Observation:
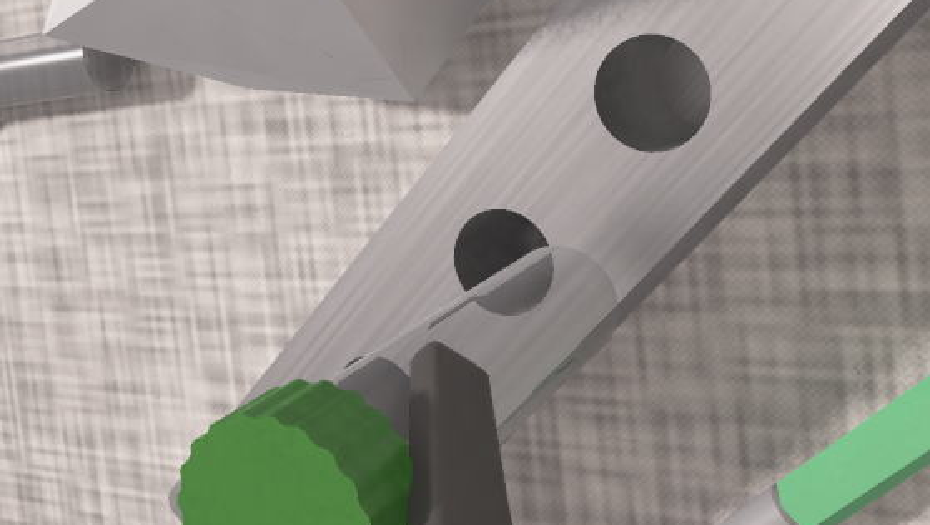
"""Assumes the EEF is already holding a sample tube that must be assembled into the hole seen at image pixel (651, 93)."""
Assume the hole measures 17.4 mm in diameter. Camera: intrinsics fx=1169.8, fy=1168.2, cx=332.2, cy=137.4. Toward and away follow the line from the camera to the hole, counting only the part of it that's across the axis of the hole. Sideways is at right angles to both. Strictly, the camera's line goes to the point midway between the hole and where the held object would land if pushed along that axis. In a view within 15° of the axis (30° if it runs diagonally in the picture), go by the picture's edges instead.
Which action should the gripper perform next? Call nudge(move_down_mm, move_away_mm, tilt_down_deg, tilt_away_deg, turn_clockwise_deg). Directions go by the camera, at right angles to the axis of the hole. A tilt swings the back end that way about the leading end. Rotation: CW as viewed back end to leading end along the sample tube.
nudge(-21.4, -18.7, -2, 1, 0)
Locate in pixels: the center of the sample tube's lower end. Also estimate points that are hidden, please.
(563, 300)
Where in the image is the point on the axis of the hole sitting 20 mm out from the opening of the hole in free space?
(603, 106)
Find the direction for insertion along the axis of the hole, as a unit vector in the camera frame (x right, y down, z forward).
[0.54, -0.12, 0.83]
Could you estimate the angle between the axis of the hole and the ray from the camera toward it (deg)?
18 degrees
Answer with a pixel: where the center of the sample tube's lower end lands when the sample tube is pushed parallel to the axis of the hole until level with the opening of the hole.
(606, 273)
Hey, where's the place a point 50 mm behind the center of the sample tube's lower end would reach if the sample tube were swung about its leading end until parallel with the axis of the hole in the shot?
(381, 413)
